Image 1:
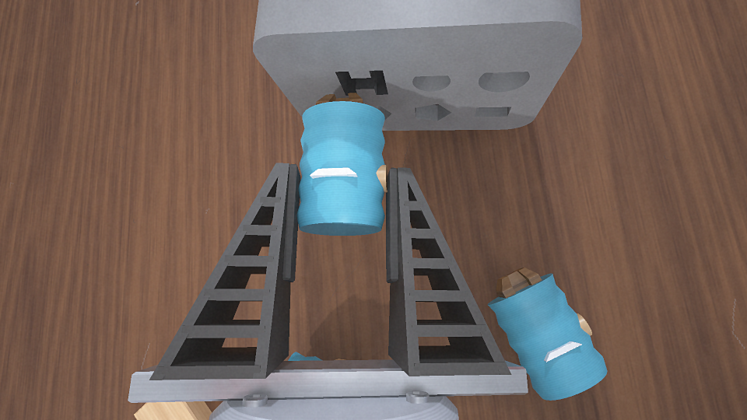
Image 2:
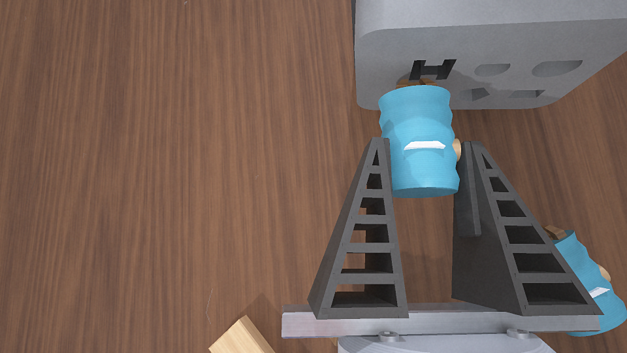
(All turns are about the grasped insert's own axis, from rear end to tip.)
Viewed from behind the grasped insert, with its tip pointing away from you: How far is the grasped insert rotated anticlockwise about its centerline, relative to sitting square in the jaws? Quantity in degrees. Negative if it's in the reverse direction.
+11.9
